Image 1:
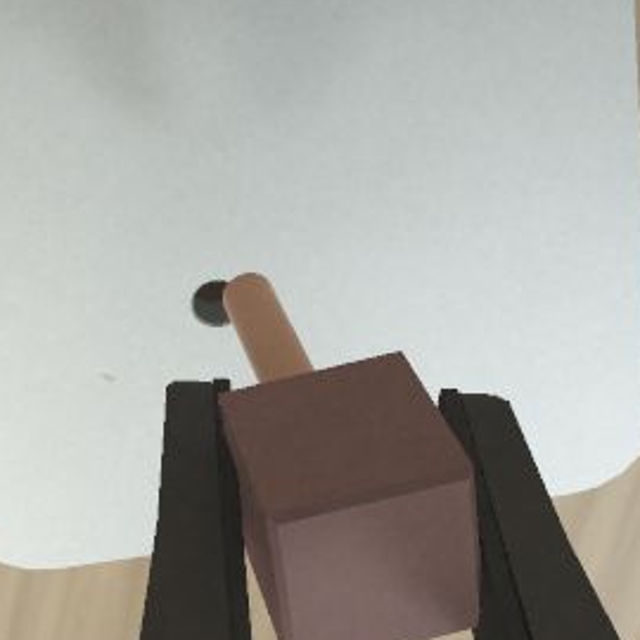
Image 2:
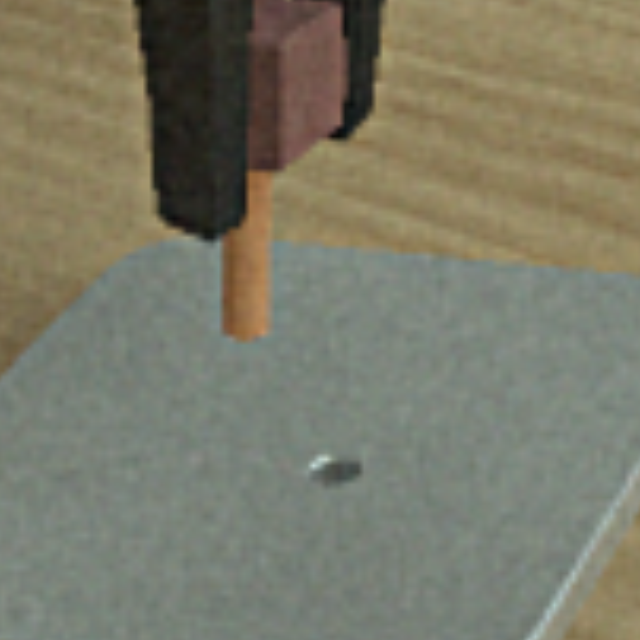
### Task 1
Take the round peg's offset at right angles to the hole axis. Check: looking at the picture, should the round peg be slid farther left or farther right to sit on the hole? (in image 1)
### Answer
Farther left
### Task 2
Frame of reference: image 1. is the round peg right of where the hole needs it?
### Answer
yes
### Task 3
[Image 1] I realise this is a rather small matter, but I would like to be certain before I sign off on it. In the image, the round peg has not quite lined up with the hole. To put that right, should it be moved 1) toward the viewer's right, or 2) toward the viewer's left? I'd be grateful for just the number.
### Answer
2
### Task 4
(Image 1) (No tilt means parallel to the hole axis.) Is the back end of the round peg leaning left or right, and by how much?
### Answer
Right, 7°
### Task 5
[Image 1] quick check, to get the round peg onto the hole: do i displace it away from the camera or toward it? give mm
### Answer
away from the camera, 8.2 mm
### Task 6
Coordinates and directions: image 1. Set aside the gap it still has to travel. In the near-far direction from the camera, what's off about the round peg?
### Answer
It's too near the camera.
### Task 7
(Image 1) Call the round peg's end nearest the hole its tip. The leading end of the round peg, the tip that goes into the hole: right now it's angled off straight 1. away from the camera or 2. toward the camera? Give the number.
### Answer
2
